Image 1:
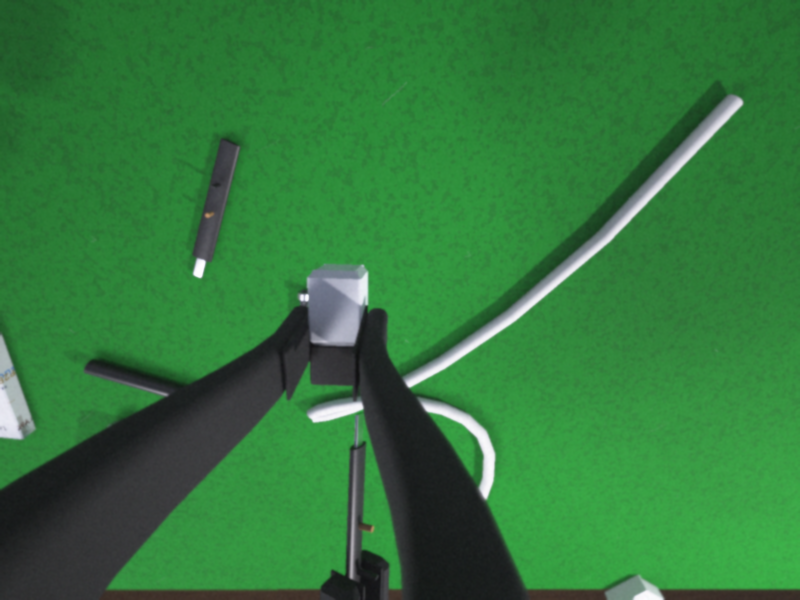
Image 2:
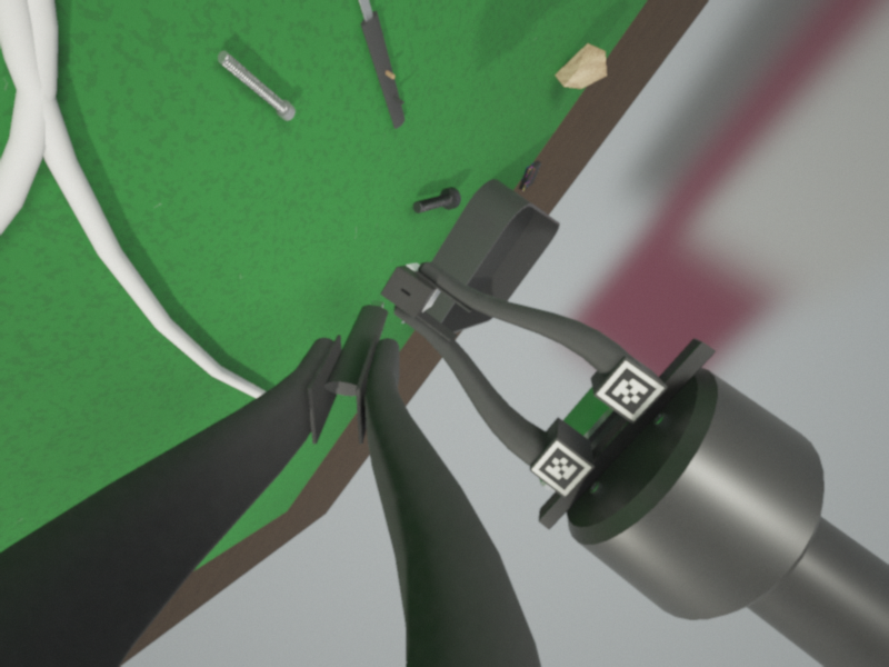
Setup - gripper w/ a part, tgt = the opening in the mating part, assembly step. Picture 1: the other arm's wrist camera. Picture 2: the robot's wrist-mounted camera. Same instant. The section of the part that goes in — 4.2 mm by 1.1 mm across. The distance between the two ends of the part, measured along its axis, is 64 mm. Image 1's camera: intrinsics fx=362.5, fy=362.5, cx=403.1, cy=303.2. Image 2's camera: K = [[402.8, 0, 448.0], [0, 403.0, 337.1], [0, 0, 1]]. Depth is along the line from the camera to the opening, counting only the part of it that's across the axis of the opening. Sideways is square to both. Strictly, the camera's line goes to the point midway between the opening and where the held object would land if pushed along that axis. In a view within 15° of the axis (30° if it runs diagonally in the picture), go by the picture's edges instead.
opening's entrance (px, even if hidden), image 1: [340, 373]
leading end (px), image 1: [359, 413]
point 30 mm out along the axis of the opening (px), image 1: [341, 466]
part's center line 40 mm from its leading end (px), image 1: [354, 550]
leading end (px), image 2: [378, 302]
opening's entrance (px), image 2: [405, 292]
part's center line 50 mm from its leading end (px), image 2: [354, 361]
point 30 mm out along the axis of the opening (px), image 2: [379, 303]
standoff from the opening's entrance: 14.5 mm
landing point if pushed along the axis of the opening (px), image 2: [390, 297]
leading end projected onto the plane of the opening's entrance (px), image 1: [359, 368]
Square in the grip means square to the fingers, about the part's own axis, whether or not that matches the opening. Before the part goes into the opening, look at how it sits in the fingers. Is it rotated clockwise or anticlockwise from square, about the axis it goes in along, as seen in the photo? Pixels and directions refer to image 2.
It's rotated clockwise from square.
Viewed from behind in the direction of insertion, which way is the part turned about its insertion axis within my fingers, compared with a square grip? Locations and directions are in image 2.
Clockwise
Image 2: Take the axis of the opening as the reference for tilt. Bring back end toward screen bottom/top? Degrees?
Toward screen top, 12°
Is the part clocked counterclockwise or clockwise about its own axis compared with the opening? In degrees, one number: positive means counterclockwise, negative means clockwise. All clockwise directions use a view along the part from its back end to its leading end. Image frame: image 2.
21
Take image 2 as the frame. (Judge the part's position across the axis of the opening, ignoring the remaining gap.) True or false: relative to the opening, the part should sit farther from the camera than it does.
False
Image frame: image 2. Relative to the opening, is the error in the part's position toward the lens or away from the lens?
Away from the lens
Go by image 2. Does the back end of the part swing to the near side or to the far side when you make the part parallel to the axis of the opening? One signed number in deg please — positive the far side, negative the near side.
9
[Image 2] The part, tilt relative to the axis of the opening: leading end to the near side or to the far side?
far side
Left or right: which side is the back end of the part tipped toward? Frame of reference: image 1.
Left
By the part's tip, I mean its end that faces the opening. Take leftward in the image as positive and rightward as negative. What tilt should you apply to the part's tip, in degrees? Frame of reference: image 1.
2°
